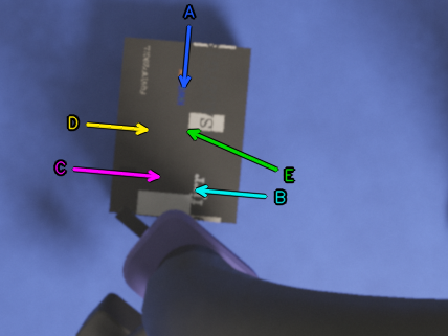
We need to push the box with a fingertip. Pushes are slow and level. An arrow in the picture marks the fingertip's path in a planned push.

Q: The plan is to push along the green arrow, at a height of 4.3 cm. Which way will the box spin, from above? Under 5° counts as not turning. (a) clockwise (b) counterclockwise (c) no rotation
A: c
